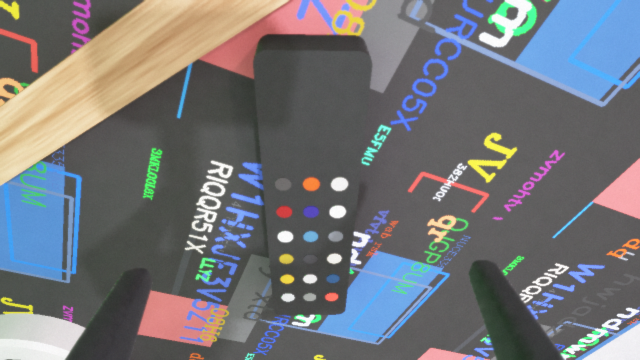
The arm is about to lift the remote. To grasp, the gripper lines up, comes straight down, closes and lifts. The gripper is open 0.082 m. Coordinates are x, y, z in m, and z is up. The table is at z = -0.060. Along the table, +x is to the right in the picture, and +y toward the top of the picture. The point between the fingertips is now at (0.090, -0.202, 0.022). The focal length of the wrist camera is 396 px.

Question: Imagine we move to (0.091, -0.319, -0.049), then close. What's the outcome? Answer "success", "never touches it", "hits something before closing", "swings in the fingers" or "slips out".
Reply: success
